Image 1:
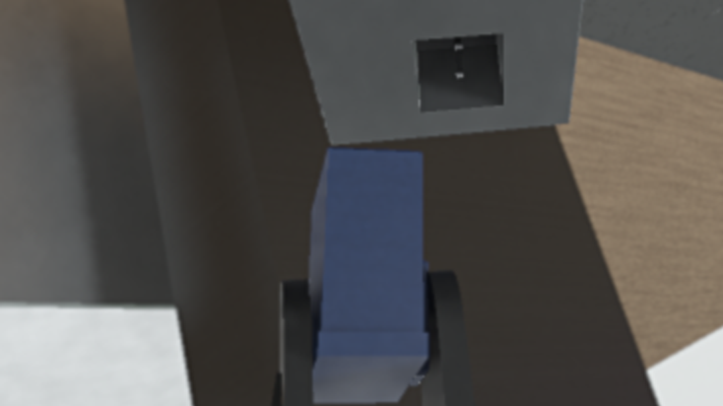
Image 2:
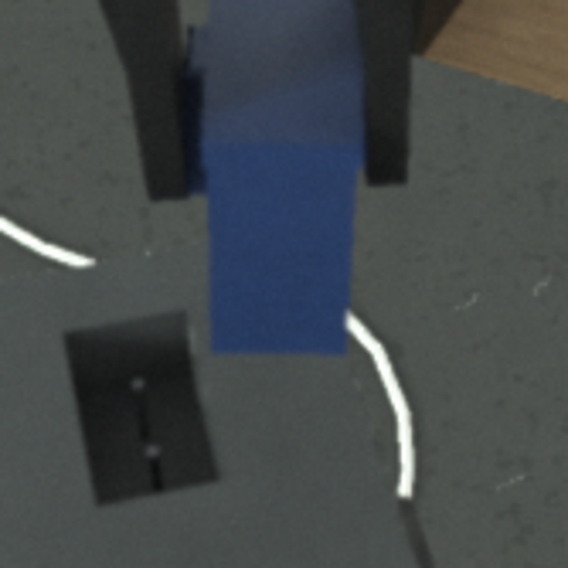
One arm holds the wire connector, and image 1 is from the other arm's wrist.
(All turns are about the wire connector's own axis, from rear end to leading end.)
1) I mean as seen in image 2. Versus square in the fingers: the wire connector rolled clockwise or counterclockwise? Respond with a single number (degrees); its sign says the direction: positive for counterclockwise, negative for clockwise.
-3
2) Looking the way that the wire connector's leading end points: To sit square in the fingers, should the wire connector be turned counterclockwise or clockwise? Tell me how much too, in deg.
3 deg counterclockwise
